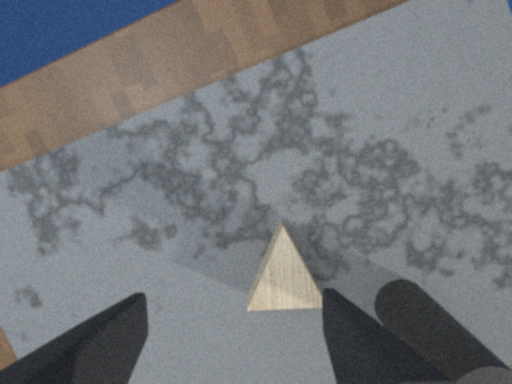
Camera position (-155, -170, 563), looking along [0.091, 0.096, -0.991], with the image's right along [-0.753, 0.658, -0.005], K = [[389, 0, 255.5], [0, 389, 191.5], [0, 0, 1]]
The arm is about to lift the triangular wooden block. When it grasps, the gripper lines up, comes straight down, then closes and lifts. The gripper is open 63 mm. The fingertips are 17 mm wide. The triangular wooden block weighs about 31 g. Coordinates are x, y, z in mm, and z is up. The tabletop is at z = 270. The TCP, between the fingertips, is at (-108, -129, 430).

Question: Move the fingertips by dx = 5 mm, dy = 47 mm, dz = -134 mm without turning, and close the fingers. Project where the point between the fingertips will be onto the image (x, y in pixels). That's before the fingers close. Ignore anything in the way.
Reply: (284, 281)

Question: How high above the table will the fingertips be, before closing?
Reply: 26 mm

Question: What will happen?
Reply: It's held firmly, and lifts cleanly.
